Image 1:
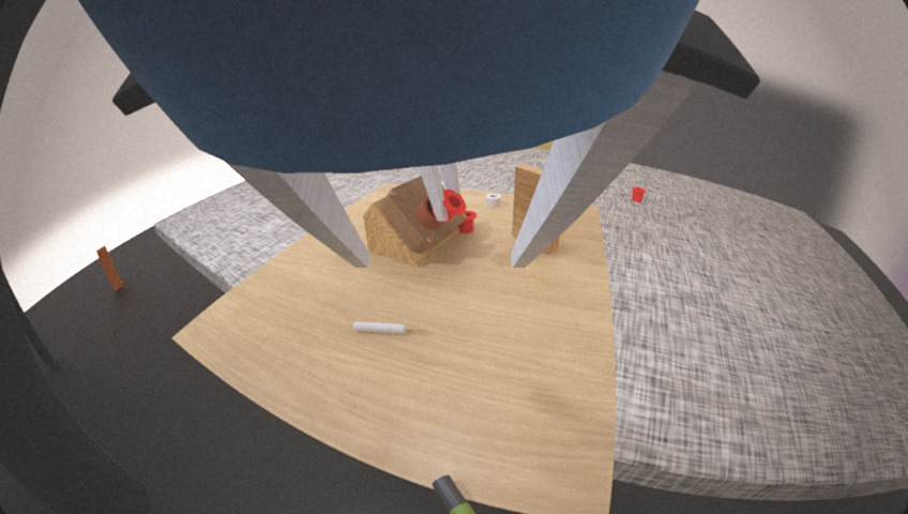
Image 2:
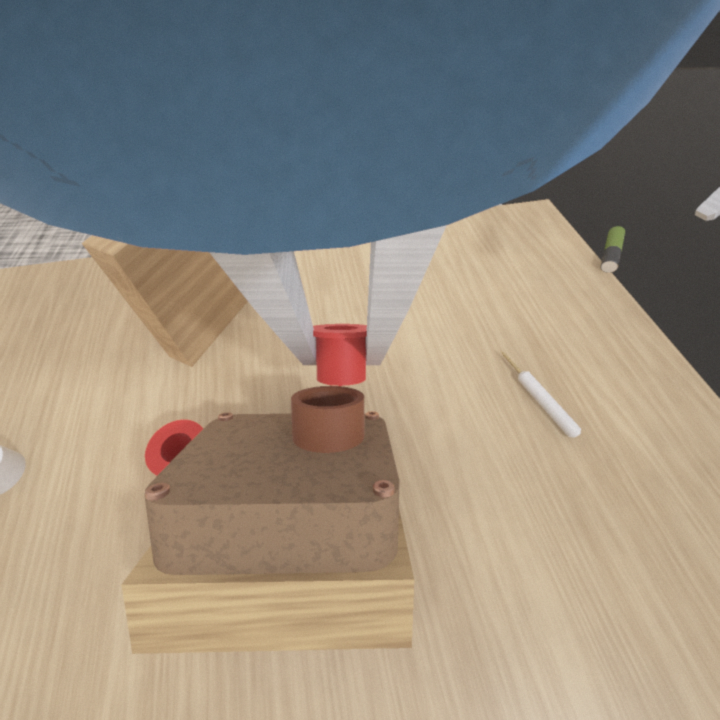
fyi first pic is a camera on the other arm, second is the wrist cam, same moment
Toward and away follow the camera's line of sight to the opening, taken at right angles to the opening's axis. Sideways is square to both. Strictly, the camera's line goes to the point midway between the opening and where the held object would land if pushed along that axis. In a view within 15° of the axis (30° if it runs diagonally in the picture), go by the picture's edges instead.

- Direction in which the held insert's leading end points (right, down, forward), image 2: [0.00, 0.98, 0.20]
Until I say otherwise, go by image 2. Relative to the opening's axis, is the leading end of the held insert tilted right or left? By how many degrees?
0°
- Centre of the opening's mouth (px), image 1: [436, 208]
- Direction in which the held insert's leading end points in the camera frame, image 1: [-0.58, 0.44, 0.68]
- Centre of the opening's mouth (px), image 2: [327, 396]
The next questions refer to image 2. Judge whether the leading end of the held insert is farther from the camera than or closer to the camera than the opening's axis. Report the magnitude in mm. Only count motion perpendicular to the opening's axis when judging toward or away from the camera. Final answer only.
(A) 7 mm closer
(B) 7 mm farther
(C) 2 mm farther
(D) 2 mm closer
B
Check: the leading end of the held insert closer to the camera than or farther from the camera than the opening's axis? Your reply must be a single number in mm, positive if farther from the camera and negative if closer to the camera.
7
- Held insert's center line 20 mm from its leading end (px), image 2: [340, 329]
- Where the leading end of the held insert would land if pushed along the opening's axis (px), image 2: [341, 390]
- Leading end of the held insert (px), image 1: [441, 213]
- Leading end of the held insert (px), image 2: [341, 378]
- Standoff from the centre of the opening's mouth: 5 mm
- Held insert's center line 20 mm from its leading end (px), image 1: [453, 201]
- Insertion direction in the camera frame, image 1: [-0.58, 0.44, 0.68]
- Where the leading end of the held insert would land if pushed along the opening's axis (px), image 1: [438, 216]
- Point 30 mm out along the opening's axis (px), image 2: [326, 319]
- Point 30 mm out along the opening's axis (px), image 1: [454, 190]
